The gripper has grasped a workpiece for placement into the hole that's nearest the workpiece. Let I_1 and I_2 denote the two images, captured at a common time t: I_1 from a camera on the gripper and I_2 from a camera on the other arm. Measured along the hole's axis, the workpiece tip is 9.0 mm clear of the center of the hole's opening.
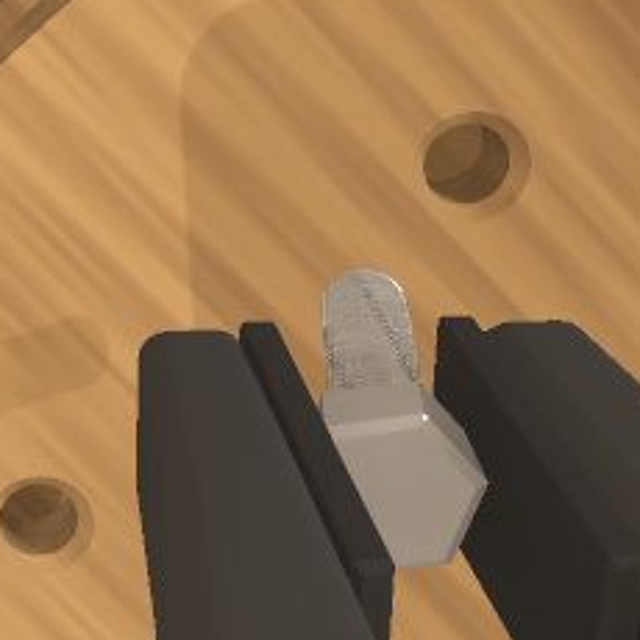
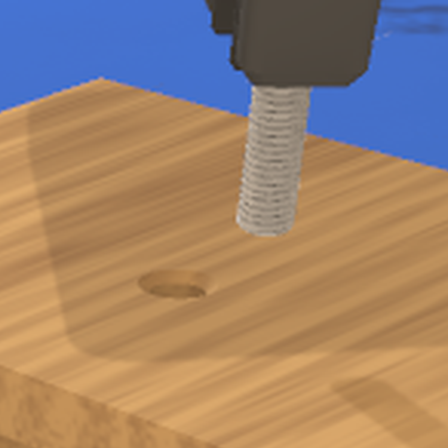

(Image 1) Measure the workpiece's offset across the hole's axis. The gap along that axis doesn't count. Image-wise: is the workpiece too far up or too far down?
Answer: Too far down
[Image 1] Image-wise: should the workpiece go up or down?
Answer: Up
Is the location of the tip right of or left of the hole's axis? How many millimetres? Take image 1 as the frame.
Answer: 8.1 mm left
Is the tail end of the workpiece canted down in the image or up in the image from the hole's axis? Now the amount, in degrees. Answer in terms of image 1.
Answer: 1° down
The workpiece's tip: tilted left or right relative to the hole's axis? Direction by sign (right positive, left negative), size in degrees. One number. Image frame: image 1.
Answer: 11
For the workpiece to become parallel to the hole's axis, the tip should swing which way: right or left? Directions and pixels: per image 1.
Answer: left
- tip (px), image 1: (363, 306)
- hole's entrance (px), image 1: (470, 168)
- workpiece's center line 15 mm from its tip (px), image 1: (375, 399)
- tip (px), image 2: (265, 223)
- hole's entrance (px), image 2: (177, 283)
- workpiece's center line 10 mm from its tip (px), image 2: (277, 123)
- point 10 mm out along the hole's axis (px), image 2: (184, 181)
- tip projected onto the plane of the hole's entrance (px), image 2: (257, 316)
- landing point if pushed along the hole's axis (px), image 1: (330, 260)
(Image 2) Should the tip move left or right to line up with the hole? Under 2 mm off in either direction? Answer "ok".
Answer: left
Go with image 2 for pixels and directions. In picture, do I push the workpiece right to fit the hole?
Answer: No
